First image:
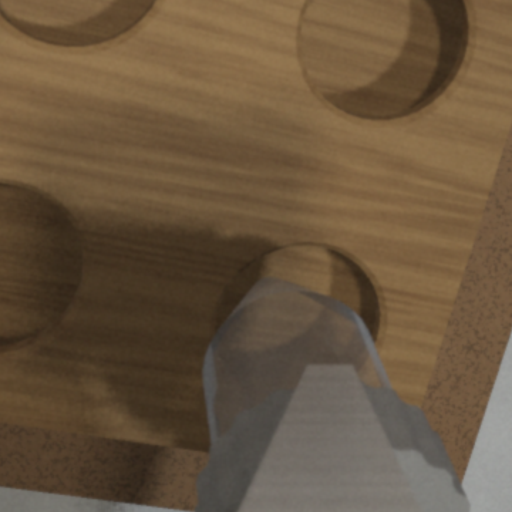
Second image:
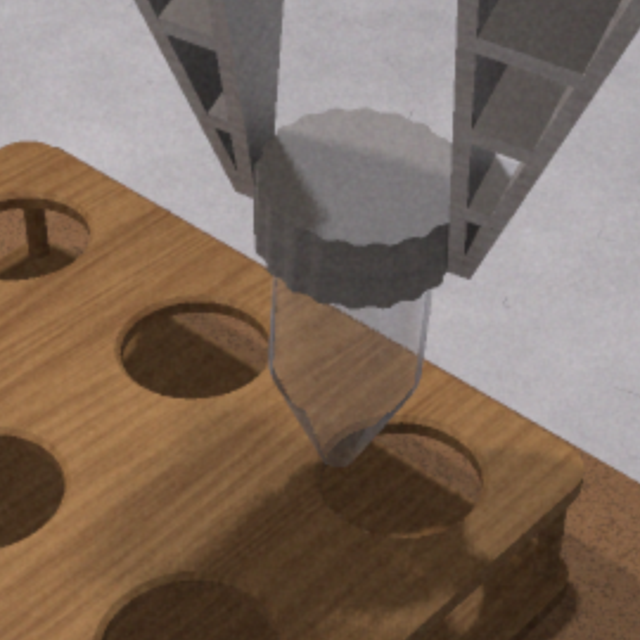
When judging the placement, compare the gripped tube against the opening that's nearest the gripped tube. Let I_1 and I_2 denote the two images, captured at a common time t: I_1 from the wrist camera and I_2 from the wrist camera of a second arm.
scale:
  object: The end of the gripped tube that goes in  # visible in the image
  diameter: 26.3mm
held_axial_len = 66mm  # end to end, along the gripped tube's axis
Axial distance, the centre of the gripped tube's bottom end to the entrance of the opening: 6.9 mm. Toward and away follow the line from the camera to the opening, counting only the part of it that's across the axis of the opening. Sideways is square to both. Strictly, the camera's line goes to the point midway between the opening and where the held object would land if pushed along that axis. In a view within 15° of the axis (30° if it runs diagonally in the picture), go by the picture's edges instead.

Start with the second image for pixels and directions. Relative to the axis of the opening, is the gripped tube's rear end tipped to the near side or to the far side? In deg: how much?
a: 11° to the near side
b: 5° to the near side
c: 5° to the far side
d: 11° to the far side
b
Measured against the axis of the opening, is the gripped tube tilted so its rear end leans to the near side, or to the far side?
near side
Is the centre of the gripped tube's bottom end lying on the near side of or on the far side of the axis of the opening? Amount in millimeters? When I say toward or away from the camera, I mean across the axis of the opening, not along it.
2.2 mm to the near side
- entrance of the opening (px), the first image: (300, 328)
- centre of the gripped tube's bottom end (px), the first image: (269, 294)
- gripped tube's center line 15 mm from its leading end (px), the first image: (282, 339)
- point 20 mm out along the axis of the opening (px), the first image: (326, 380)
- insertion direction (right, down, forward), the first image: [-0.24, -0.20, 0.95]
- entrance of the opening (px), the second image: (401, 473)
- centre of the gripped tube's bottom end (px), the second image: (337, 453)
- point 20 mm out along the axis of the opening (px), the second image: (405, 393)
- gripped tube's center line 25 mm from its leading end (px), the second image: (346, 358)
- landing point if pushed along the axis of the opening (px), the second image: (337, 480)
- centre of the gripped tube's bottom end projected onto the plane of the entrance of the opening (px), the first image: (262, 278)
